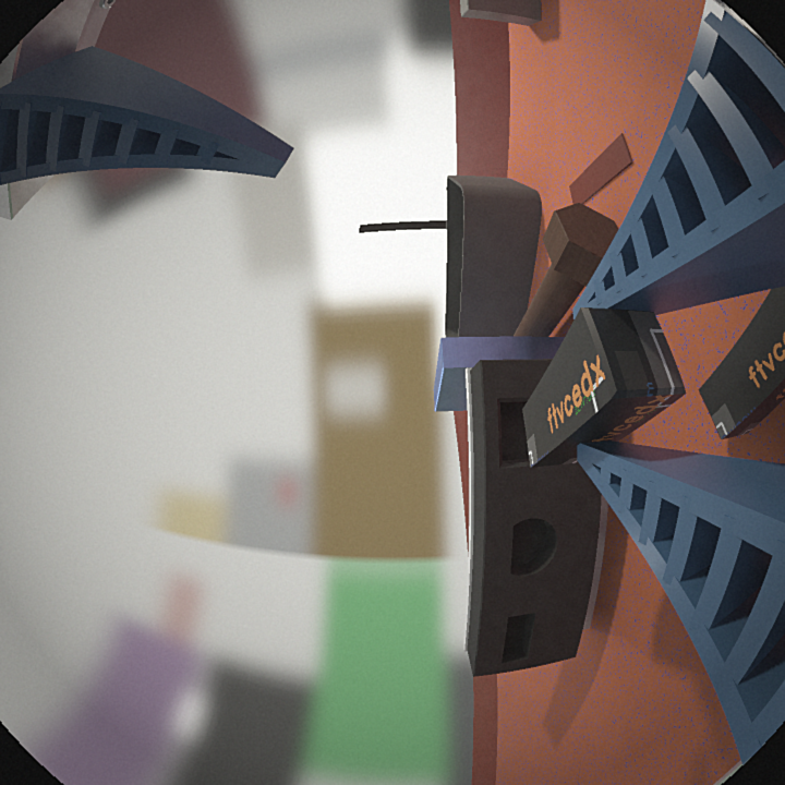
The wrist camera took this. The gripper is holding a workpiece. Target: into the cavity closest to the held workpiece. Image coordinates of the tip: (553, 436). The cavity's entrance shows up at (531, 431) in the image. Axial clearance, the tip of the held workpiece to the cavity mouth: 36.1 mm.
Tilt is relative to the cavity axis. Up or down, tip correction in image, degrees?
Up 19°
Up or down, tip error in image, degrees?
Down 19°
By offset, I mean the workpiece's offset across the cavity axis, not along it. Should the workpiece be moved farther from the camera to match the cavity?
Yes
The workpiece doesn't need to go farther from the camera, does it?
Yes, it does.
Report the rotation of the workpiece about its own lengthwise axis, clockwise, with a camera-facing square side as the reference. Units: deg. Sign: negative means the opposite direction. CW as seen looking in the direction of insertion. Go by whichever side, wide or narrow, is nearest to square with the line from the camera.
35
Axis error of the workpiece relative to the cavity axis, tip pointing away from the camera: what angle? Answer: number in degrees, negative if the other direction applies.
5
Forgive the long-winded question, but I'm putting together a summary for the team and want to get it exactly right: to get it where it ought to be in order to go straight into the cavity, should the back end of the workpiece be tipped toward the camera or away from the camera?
Away
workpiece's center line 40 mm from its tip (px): (624, 363)
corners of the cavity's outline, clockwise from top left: (501, 402), (556, 399), (558, 459), (503, 464)
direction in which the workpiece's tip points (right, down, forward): [0.12, 0.43, 0.89]
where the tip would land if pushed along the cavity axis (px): (514, 434)
